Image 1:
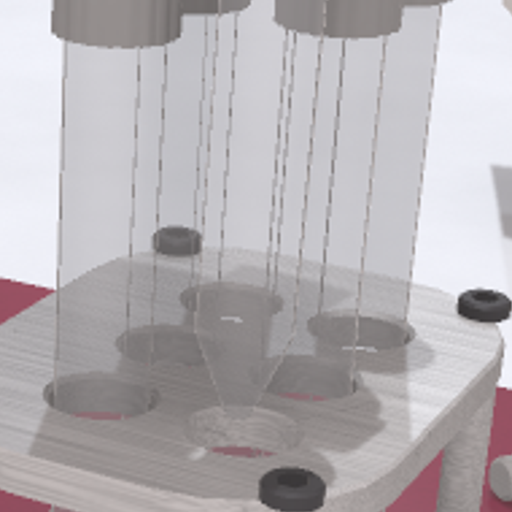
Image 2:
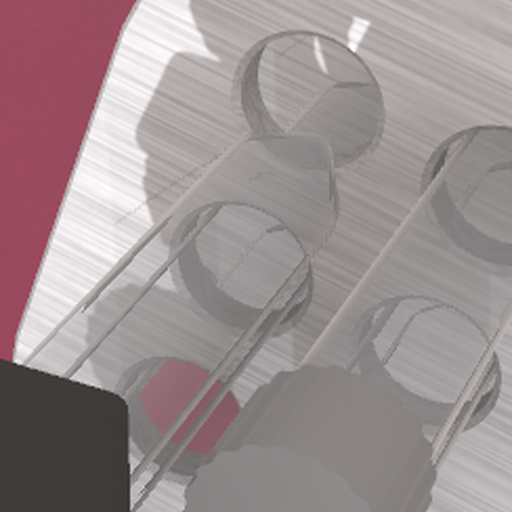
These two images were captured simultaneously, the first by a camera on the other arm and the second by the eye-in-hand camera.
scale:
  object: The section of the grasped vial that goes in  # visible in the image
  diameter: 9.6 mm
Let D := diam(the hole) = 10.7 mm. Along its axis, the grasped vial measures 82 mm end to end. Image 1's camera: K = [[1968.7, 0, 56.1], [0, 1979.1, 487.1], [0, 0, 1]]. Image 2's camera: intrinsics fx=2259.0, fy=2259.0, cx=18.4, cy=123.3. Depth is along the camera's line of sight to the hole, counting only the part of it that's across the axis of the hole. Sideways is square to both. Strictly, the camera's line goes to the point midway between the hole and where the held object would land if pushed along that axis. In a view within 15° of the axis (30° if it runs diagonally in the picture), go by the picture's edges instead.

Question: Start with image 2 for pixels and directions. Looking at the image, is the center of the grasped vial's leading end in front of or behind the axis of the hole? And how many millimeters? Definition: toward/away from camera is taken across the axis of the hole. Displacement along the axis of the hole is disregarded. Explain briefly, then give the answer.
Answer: Image 2: tip at (316, 148), hole at (306, 106)
Image 1: tip at (237, 414), hole at (242, 430)
Let g be the gap along the axis, d the offset away from image 2's camera, and s the offset to the right in image 2
s ≈ 2.5 mm
In image 2 it looks 1.9 mm out along the axis: 0.5 g + 0.87 d - 0.01 s = 1.9
In image 1 it looks 1.5 mm out along the axis: 0.91 g + 0.32 d + 0.26 s = 1.5
Solving: g = 0.2 mm, d = 2.1 mm
=> Behind, 2.1 mm
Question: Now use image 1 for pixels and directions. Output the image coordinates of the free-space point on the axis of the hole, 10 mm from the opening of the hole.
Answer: (249, 334)
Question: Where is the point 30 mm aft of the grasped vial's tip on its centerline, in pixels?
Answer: (262, 114)
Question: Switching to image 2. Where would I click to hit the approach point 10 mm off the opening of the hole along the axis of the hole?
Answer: (258, 159)
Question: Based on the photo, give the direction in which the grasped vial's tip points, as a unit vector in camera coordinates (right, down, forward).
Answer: [0.45, -0.38, 0.81]
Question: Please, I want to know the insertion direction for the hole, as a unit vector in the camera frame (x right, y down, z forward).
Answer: [0.44, -0.38, 0.82]
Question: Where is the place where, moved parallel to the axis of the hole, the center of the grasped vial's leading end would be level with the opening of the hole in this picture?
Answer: (316, 147)
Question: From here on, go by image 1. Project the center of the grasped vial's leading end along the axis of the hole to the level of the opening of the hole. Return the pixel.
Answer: (237, 416)
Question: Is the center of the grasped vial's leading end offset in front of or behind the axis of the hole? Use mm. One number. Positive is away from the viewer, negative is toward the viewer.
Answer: 3.2
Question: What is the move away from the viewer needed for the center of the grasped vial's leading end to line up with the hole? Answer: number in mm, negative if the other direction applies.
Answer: -3.2
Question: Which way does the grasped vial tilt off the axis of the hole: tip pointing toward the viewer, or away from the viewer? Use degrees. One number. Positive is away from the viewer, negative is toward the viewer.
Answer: 0
